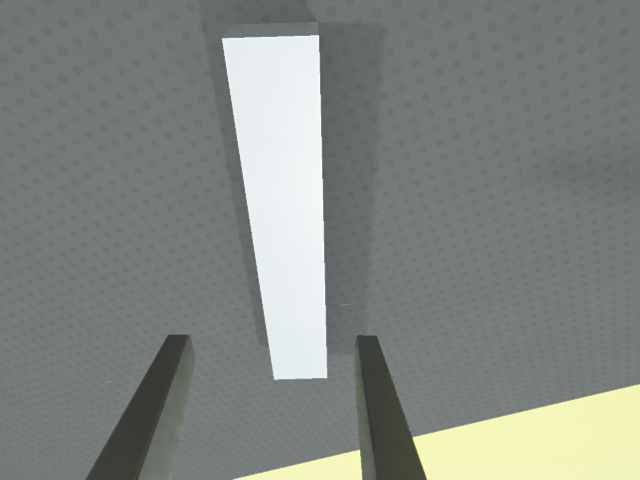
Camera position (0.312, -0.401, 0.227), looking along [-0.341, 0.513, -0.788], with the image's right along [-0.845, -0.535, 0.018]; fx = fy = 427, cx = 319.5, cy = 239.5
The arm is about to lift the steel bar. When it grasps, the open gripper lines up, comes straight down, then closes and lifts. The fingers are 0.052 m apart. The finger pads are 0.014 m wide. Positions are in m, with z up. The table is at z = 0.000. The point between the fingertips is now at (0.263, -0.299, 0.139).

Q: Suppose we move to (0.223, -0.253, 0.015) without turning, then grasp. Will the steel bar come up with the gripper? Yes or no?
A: No
